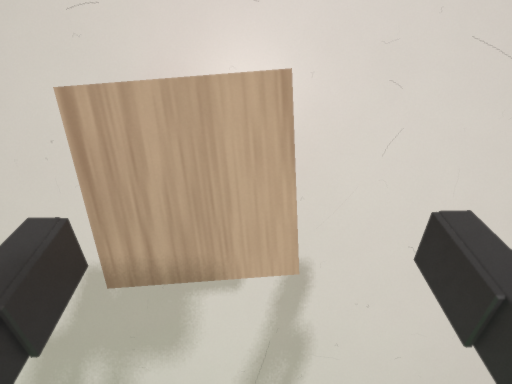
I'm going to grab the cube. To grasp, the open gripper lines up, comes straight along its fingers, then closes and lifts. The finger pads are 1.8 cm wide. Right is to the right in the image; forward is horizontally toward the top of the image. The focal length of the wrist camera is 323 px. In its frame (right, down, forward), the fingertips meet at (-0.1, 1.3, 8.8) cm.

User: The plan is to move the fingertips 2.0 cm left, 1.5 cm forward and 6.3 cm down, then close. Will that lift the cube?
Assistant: Yes.

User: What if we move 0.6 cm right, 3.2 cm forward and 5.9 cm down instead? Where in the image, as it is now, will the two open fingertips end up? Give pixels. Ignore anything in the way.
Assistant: (151, 103) and (377, 100)

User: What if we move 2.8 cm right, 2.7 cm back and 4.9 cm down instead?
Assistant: (208, 243) and (416, 239)

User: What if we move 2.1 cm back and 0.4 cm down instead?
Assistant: (99, 298) and (402, 291)
